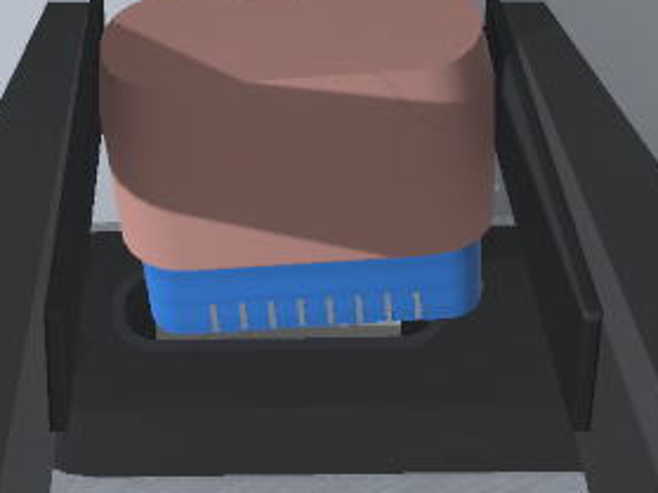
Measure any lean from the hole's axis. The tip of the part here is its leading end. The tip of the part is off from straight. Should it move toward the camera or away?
away
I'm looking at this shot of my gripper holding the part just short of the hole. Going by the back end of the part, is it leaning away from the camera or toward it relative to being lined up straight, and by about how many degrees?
Away from the camera, 5°
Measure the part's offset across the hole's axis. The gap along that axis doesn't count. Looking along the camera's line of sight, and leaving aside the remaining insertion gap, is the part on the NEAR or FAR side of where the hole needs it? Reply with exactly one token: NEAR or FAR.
NEAR
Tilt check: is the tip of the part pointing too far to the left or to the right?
right
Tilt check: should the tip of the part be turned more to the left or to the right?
left
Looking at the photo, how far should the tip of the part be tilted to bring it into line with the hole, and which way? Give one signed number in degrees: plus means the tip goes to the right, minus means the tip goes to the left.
-5°
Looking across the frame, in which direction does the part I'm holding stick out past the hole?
To the right.
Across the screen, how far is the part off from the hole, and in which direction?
3.6 mm to the right
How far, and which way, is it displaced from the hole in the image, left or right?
3.6 mm right
